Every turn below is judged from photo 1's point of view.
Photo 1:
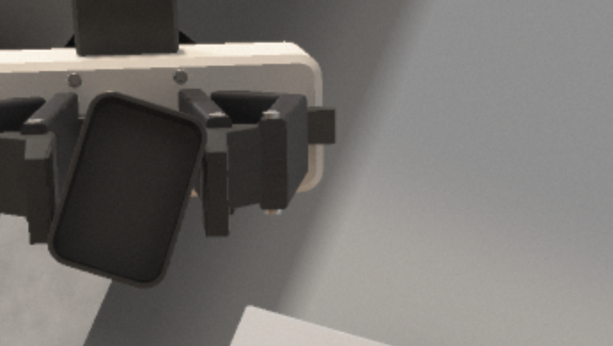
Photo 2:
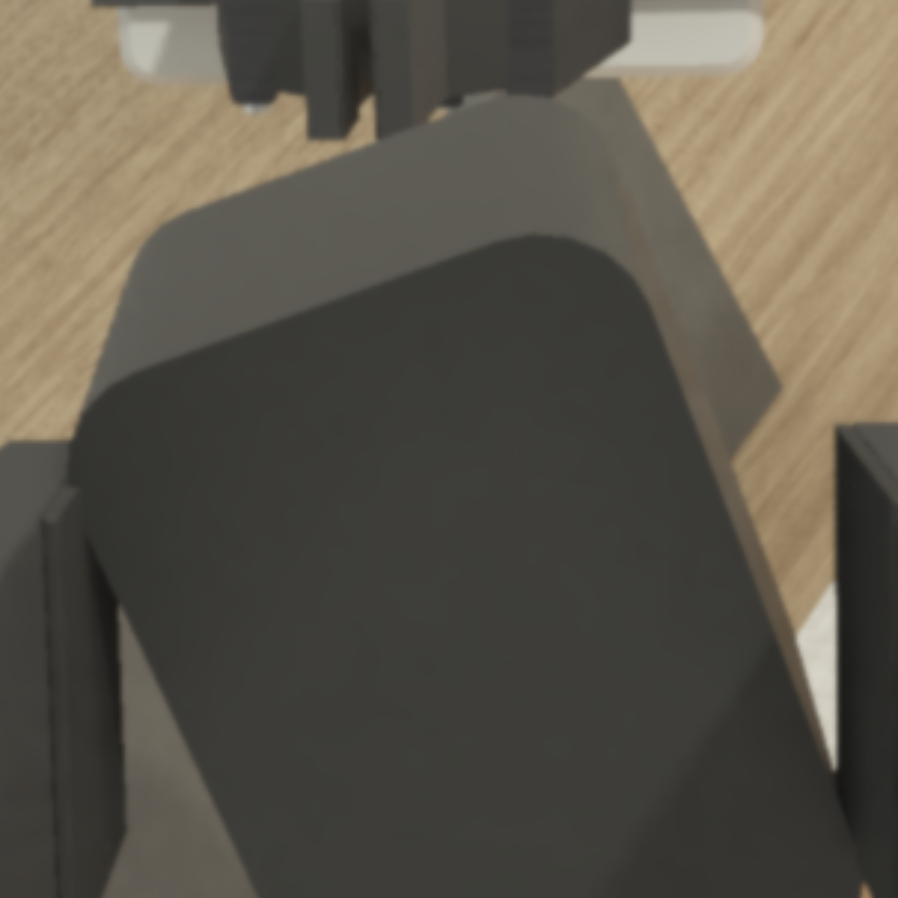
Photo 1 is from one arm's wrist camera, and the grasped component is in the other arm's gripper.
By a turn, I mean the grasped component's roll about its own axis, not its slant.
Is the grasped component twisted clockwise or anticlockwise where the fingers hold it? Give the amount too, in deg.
20° clockwise
